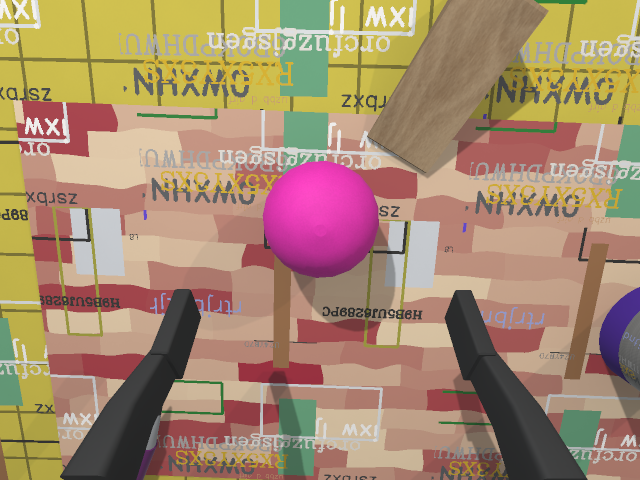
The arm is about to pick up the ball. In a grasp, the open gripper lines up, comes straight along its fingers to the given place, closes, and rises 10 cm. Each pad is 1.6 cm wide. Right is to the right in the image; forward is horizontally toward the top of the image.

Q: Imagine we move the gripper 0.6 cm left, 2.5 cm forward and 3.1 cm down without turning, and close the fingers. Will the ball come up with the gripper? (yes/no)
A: yes

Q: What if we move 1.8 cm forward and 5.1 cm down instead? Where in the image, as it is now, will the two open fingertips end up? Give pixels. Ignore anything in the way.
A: [227, 235] and [418, 236]

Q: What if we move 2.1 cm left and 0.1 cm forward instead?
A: [144, 302] and [396, 302]
